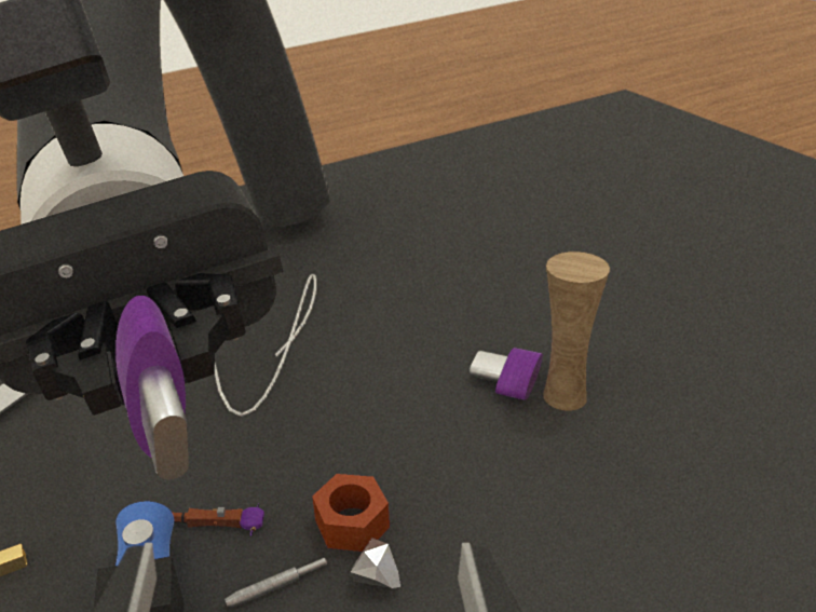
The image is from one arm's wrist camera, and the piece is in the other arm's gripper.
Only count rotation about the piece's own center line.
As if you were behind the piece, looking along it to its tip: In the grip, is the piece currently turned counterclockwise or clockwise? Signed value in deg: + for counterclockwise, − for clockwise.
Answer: 12

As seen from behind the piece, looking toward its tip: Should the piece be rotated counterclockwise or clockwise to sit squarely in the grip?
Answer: Clockwise

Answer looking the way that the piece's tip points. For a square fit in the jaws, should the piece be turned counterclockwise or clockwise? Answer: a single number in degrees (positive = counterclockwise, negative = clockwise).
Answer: -12

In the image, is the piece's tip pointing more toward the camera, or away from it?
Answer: Toward
